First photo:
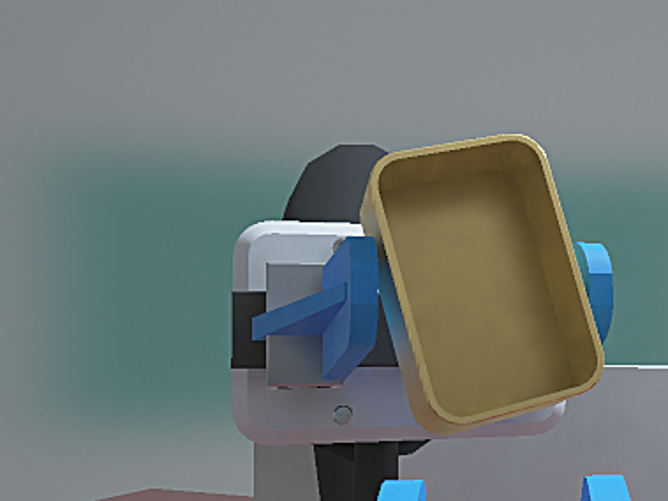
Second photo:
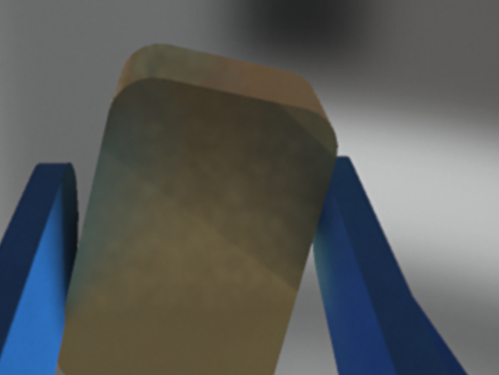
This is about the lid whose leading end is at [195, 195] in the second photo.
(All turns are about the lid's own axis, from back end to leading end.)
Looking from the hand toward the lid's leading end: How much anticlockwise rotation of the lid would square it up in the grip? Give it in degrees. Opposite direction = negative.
13.5

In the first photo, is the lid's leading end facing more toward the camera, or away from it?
toward
